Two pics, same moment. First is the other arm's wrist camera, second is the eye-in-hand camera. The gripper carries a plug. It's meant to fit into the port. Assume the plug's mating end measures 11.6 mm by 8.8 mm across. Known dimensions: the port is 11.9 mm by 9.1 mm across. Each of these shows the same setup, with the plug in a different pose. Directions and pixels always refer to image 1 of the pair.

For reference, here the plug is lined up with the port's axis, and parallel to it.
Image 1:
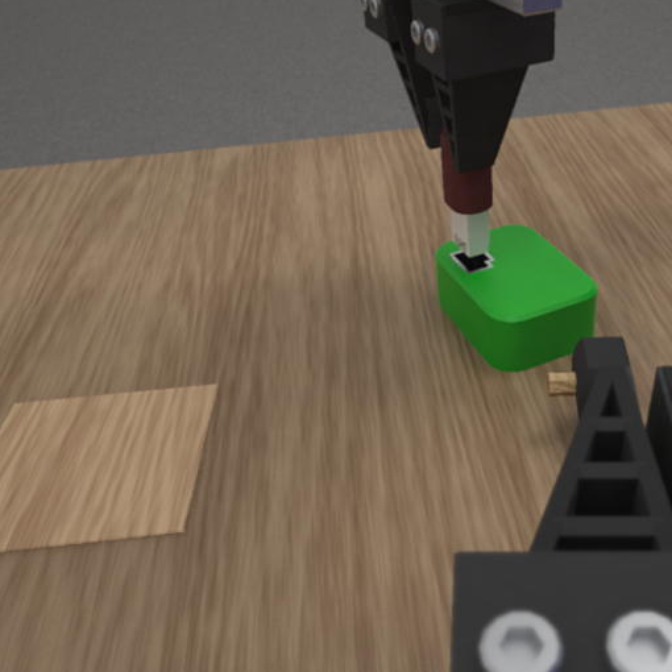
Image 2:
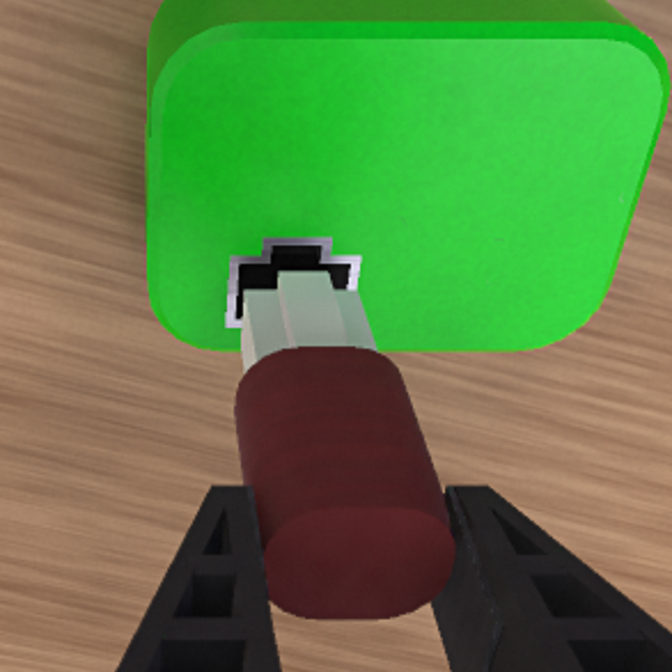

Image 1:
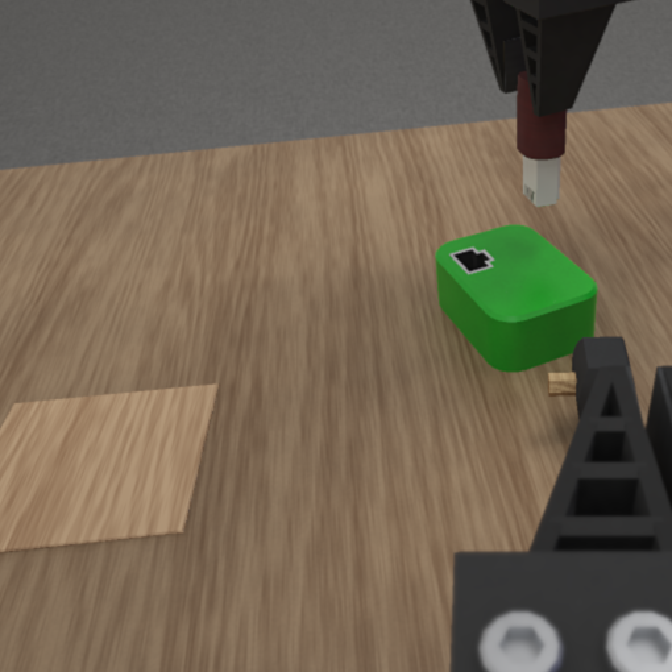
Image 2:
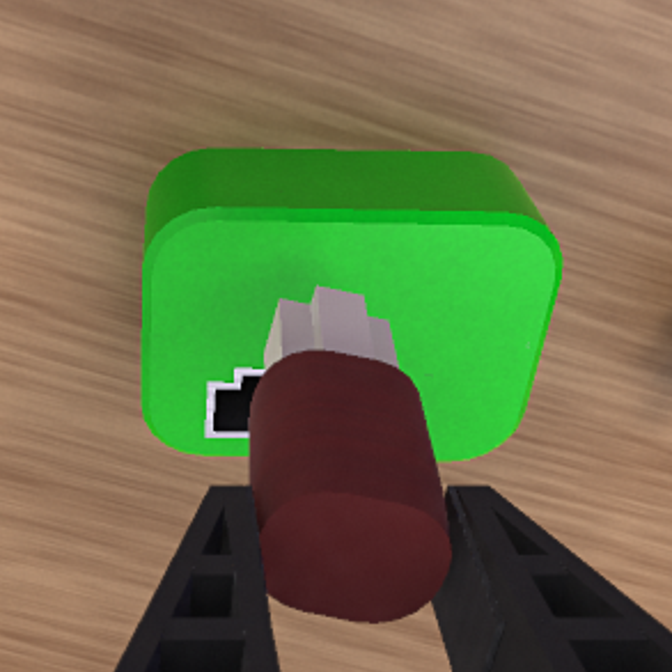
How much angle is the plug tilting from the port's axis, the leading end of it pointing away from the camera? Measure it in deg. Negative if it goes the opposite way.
-4

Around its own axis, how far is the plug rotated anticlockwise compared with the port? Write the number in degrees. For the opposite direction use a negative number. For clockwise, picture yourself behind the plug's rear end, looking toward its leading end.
-9

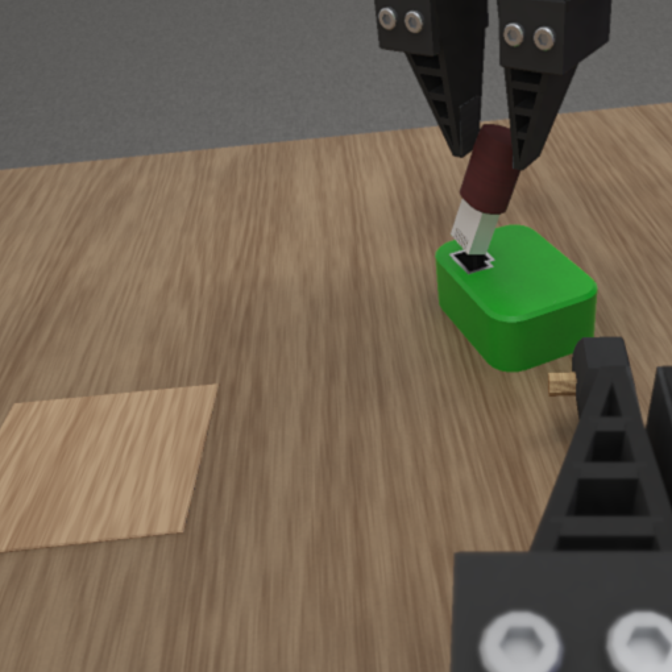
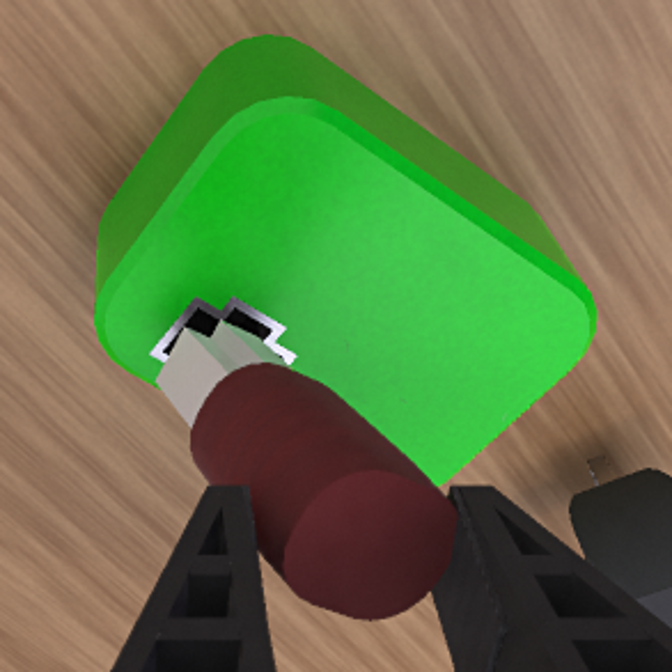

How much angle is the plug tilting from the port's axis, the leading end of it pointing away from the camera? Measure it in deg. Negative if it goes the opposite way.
-2

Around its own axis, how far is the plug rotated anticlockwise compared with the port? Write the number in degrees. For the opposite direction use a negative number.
3
